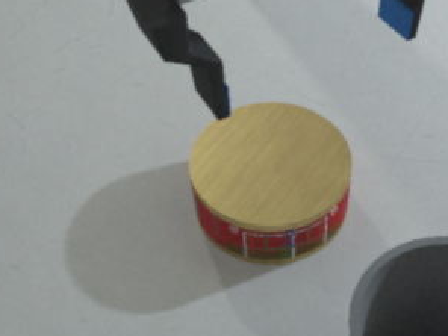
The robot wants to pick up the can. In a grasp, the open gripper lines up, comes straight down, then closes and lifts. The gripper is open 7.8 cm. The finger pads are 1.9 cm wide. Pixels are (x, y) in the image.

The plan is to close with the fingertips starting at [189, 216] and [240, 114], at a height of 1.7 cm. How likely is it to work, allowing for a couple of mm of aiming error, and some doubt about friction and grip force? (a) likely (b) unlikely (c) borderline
b
